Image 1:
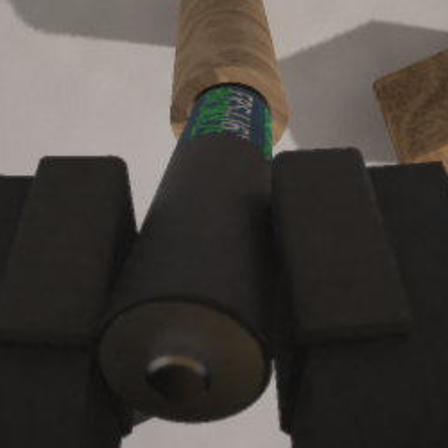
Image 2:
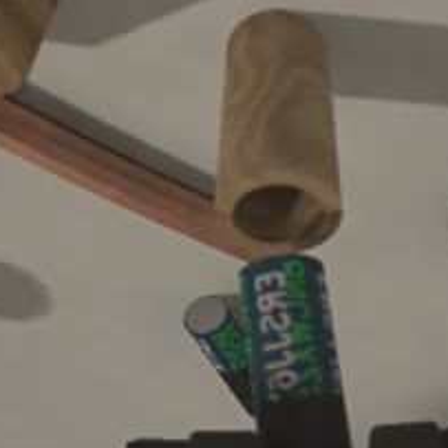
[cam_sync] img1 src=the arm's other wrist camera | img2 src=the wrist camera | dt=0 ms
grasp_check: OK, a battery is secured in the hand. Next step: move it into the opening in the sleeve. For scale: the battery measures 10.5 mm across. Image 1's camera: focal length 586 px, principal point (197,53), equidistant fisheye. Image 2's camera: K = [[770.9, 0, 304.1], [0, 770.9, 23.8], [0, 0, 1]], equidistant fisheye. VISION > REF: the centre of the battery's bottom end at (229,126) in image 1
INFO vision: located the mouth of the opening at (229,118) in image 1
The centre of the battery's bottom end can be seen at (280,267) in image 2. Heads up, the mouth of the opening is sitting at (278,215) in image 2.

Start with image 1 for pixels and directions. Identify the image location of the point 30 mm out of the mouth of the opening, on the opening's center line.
(241,293)

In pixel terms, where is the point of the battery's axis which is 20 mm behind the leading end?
(216,194)

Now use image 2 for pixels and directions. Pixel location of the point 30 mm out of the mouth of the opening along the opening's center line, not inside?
(280,434)

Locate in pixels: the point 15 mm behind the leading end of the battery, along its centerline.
(296,385)

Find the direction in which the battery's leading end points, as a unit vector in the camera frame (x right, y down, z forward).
[-0.13, -0.78, 0.61]

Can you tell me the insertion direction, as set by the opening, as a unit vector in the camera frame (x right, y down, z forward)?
[-0.03, -0.57, 0.82]

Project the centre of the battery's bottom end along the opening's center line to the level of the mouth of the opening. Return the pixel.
(280,230)

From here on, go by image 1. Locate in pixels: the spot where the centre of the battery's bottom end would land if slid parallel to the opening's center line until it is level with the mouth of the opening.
(228,100)

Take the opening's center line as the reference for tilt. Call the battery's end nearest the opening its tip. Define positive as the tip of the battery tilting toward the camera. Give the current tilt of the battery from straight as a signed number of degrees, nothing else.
-17.1

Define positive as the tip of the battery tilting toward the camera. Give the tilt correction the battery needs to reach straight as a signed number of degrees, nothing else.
17.1

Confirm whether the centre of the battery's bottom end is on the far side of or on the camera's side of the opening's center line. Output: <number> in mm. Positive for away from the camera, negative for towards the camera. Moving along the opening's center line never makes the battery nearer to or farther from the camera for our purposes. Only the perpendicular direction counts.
-3.0

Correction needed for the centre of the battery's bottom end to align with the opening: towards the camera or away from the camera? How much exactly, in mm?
3.0 mm away
